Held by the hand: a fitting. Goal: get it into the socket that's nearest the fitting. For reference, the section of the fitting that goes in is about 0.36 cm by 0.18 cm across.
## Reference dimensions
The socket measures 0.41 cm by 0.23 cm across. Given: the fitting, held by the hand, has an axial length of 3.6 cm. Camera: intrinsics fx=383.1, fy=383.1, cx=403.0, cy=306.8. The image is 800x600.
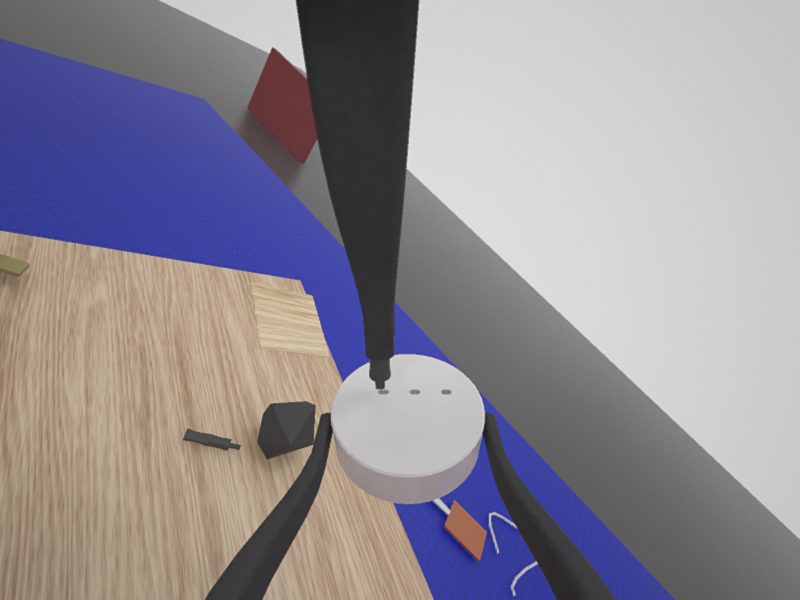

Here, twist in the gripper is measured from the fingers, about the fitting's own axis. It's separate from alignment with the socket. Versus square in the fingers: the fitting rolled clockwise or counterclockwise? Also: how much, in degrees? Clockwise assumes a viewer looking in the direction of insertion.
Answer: Can't tell exactly from this view: somewhere between 16 degrees clockwise and 16 degrees counterclockwise. A closer look or another angle would help.
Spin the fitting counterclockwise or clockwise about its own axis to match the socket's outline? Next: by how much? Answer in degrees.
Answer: Can't tell exactly from this view: somewhere between 16 degrees clockwise and 16 degrees counterclockwise. I'd look again from closer, or from another side.
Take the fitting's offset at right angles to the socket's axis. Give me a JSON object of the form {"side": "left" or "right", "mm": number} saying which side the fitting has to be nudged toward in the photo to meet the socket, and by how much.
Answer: {"side": "right", "mm": 1.1}
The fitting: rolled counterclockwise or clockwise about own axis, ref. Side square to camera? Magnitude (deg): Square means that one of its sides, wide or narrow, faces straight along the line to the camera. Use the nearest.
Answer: Unclear from this view: somewhere between 14 degrees clockwise and 19 degrees counterclockwise. A closer look or another angle would help.
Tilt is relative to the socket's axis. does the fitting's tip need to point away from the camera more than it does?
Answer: no
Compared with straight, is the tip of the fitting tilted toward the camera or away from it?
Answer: The tip is tilted 5° away from the camera.
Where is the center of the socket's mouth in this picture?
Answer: [383, 392]
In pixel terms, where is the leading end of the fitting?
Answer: [380, 387]
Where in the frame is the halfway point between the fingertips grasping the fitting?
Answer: [381, 347]
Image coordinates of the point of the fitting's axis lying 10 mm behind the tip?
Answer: [379, 369]
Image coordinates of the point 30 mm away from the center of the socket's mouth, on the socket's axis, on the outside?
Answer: [380, 328]
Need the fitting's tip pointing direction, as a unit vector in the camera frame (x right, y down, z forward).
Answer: [-0.03, 0.76, 0.64]
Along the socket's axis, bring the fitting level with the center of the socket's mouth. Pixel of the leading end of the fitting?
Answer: [380, 391]
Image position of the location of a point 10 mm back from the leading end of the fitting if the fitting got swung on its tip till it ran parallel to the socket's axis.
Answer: [379, 367]
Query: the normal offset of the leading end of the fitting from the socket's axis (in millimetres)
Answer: 1.1
